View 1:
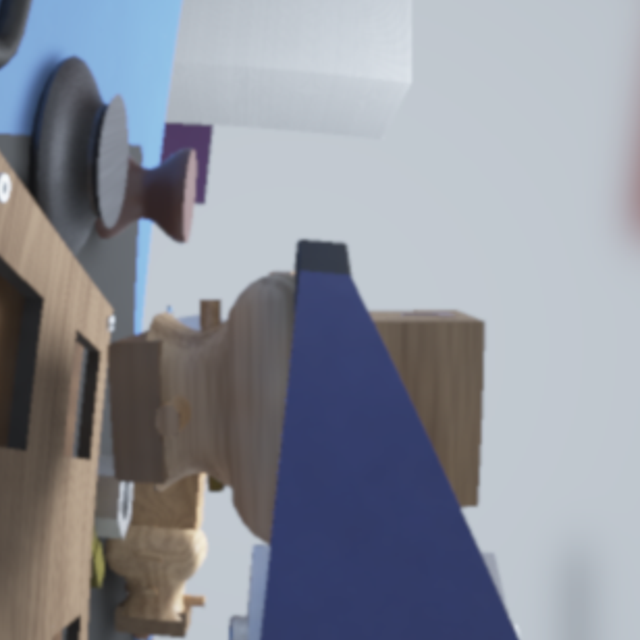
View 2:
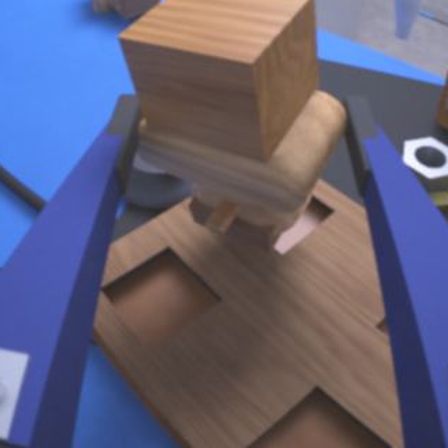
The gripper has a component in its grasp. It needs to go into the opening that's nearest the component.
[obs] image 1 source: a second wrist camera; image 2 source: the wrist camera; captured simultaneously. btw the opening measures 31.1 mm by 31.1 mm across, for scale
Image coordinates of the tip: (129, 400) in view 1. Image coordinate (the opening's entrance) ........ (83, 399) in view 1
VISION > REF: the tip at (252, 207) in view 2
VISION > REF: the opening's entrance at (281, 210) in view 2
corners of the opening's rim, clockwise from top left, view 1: (76, 328), (101, 351), (90, 460), (63, 456)
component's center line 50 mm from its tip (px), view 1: (344, 401)
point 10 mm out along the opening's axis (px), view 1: (120, 402)
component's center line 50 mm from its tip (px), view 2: (232, 99)
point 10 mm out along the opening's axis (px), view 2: (283, 193)
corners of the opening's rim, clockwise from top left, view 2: (226, 208), (280, 172), (335, 211), (282, 254)
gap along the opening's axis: 15.3 mm
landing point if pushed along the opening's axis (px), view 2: (251, 234)
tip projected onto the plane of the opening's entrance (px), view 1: (67, 394)

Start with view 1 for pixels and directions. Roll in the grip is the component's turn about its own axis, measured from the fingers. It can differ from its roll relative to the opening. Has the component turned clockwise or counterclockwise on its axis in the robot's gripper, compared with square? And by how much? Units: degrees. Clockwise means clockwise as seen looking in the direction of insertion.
clockwise, 29.2°

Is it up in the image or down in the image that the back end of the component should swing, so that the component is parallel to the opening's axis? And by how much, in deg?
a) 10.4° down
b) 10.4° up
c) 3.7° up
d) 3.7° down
d

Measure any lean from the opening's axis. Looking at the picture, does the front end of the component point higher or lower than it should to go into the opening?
lower

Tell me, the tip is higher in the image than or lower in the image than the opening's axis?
higher

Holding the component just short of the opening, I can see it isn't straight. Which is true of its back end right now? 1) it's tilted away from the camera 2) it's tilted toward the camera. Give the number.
2

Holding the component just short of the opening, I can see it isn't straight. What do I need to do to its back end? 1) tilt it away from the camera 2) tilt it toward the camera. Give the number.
1

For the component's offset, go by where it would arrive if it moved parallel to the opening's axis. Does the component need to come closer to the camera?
No.

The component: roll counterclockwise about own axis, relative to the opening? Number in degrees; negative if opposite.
17.7

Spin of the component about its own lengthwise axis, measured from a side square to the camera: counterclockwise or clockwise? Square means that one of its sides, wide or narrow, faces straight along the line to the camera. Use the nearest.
counterclockwise

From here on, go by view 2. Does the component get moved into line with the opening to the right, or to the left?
right

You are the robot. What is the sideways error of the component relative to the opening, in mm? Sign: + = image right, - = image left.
-11.0 mm
